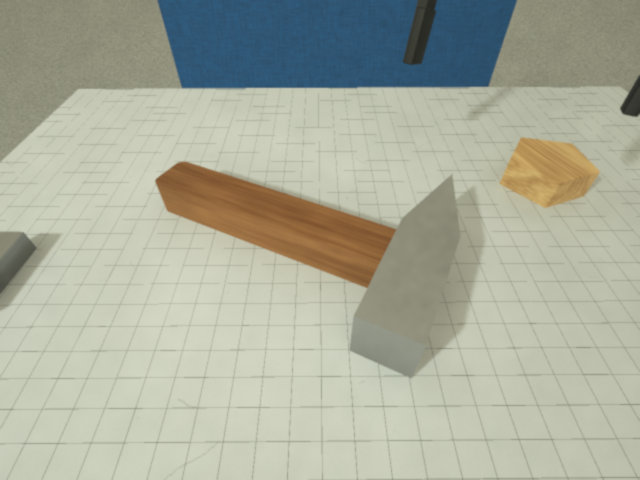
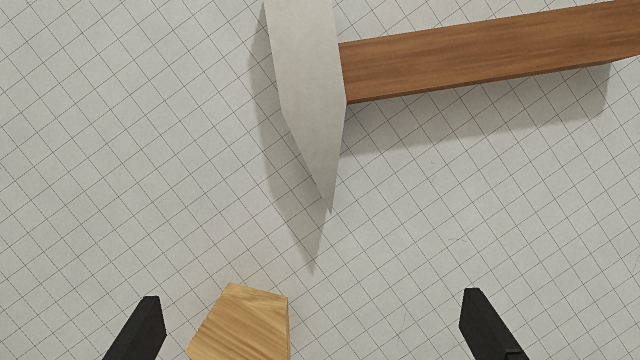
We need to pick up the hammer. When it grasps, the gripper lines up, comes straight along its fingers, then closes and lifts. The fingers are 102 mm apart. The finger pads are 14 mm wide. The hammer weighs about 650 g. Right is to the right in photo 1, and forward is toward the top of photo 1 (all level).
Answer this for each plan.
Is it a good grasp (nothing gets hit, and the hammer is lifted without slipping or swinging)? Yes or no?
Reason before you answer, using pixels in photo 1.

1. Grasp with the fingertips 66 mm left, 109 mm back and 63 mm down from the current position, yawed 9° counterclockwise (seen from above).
Open fingertips: (290, 293) and (516, 384)
Their height above the table: 11 mm
Way in: clear.
The fingers overlap it by 20 mm from their tips.
Width at the pads: 28 mm
Once gripped, the pads press on it head-on.
Weight: about 650 g
Center of mass: (401, 266)
The pads can hold that.
Answer: Yes
